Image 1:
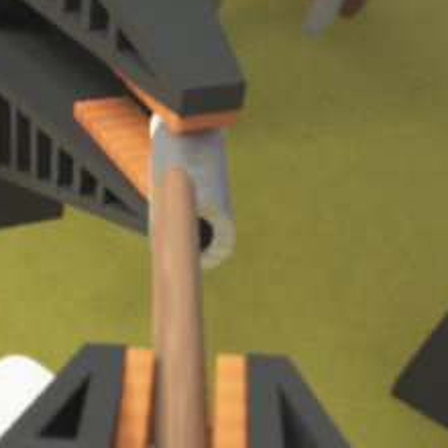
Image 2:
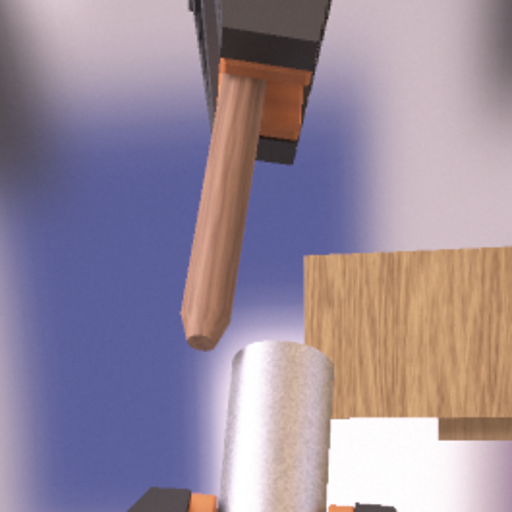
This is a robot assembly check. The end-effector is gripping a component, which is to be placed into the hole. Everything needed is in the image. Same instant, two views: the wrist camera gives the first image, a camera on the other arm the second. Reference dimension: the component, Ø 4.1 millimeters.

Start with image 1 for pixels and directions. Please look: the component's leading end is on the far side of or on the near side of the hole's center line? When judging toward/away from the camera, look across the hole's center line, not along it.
Near side
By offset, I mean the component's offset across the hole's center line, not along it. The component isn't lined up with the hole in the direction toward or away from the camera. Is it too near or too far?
Too near
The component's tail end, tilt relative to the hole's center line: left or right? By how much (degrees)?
0°
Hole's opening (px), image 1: [191, 237]
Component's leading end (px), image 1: [174, 176]
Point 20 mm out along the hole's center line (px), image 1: [197, 374]
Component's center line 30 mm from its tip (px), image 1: [180, 413]
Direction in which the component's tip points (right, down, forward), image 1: [-0.04, -0.76, 0.65]
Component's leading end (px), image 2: [201, 343]
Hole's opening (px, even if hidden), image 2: [283, 368]
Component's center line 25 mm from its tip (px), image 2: [240, 101]
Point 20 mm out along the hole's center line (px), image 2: [298, 174]
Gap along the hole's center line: 0.2 mm
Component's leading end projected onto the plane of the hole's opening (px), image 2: [201, 344]
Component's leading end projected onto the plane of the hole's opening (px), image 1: [174, 175]
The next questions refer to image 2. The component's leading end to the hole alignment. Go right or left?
Right
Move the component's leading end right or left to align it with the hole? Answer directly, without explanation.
Right
